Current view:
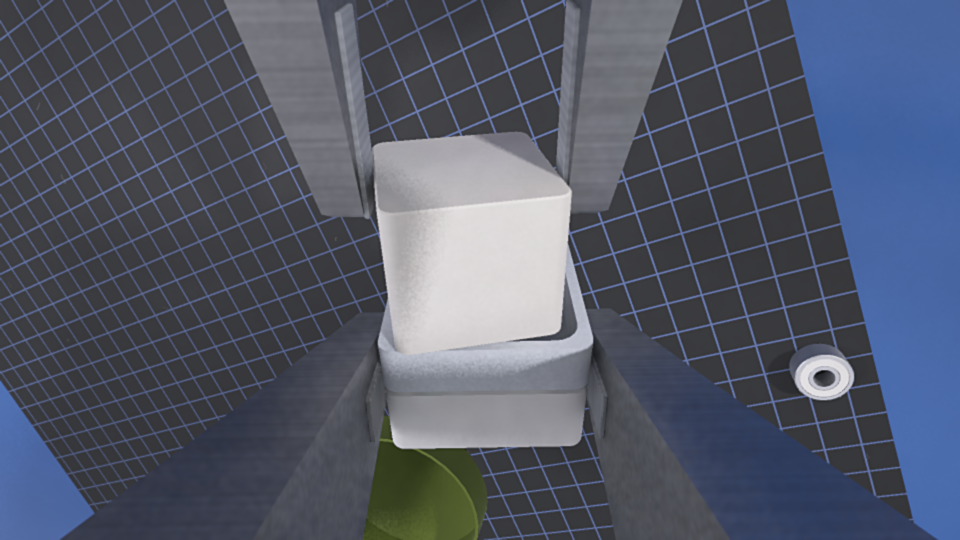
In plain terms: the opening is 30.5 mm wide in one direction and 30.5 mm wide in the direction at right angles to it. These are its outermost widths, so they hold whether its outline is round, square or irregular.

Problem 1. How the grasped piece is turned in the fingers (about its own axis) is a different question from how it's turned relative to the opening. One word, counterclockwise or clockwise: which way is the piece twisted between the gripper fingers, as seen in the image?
counterclockwise
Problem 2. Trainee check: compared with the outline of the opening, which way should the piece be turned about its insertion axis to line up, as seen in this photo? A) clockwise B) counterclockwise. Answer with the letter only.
A
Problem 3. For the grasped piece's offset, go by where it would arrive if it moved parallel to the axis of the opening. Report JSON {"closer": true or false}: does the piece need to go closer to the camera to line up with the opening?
{"closer": false}
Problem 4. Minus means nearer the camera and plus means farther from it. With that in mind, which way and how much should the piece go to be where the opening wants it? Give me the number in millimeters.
+3 mm
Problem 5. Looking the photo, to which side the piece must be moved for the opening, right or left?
Right
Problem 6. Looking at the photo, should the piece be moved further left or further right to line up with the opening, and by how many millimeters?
Further right, 3 mm
